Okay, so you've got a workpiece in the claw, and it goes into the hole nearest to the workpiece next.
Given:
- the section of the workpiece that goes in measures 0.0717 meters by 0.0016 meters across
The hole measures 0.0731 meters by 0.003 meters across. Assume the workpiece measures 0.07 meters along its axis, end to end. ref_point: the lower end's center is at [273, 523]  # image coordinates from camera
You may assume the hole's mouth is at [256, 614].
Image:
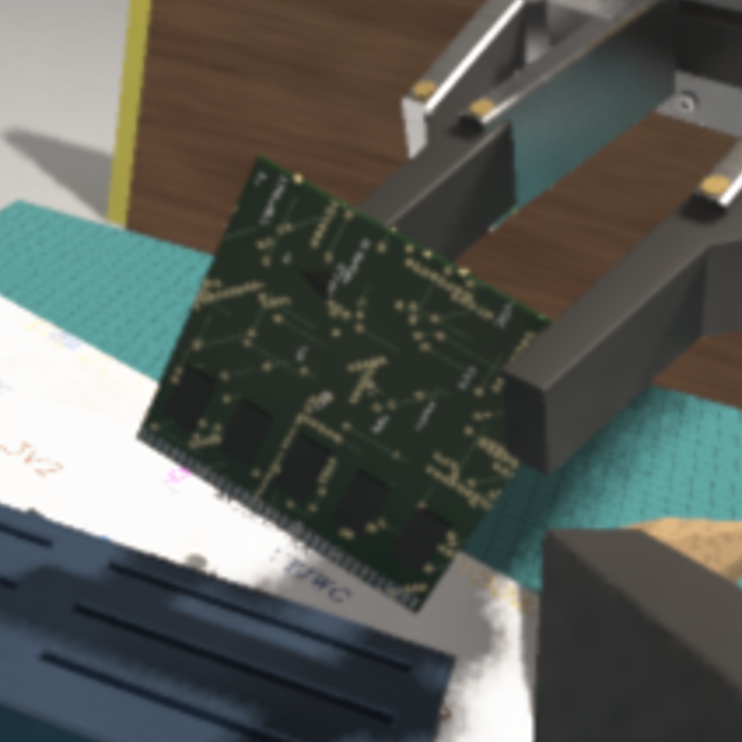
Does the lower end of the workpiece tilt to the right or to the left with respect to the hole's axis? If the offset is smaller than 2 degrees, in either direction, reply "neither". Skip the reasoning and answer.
Left

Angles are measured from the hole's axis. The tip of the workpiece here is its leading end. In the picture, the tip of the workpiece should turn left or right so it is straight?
right

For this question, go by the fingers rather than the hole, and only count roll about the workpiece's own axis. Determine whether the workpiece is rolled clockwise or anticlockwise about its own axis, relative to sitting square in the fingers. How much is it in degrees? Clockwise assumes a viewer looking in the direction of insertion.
Anticlockwise, 25.0 degrees

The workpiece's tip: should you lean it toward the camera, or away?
toward

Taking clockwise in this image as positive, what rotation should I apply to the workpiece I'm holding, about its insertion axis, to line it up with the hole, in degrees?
-4.4°

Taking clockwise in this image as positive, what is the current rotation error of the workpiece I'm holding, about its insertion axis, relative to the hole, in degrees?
+4.4°

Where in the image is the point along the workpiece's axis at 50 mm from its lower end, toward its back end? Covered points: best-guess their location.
[376, 336]

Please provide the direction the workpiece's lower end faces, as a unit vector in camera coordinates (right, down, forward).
[-0.35, 0.74, 0.57]

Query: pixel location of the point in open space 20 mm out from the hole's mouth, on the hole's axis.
[271, 543]

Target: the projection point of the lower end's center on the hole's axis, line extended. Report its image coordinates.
[275, 524]

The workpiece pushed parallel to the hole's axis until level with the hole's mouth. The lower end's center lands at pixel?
[254, 613]
